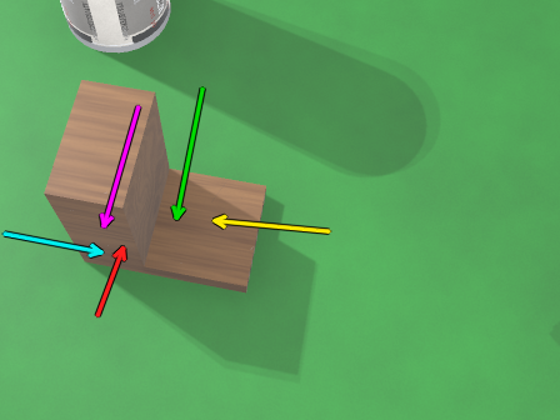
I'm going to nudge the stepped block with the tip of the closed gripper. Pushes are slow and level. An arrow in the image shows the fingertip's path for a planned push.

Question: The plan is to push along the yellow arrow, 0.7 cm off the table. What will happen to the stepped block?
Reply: It slides along with almost no turn.
